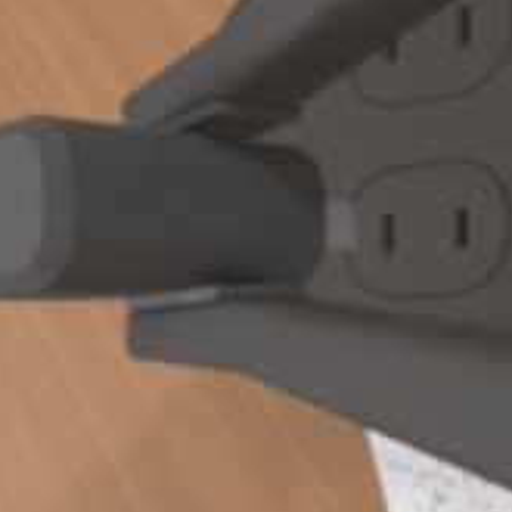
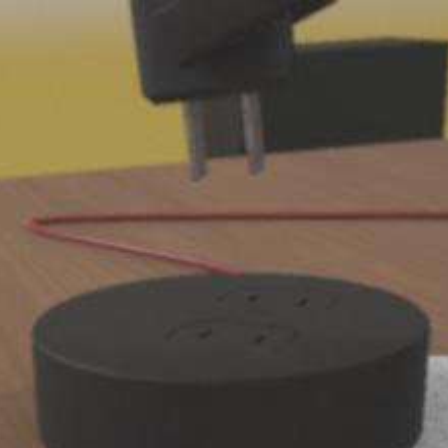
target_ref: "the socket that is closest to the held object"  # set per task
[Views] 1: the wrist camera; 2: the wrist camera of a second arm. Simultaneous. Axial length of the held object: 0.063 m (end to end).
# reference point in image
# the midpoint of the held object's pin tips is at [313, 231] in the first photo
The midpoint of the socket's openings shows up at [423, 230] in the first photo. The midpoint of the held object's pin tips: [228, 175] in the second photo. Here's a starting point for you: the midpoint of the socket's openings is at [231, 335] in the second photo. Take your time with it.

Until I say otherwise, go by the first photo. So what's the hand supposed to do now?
Tilt the held object's rear end 3° toward the top of the picture and 6° toward the viewer, pivoting on its tip. Shift the held object 2.5 mm toward the top of the picture and 0.6 mm away from the viewer. Then guide it straight in.
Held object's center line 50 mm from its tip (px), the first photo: [55, 217]
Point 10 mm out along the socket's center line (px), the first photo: [395, 226]
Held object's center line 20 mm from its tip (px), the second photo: [217, 75]
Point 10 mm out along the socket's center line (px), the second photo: [231, 291]
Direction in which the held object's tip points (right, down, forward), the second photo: [0.16, 0.91, 0.38]
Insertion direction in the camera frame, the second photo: [0.05, 0.91, 0.40]
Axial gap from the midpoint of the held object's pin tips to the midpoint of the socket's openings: 35.4 mm
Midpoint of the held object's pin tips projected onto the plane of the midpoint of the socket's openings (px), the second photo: [228, 338]
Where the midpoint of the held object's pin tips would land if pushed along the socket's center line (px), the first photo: [423, 245]
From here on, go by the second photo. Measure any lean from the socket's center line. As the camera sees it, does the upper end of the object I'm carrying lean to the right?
No
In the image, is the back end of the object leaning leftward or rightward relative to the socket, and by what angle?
Leftward, 6°
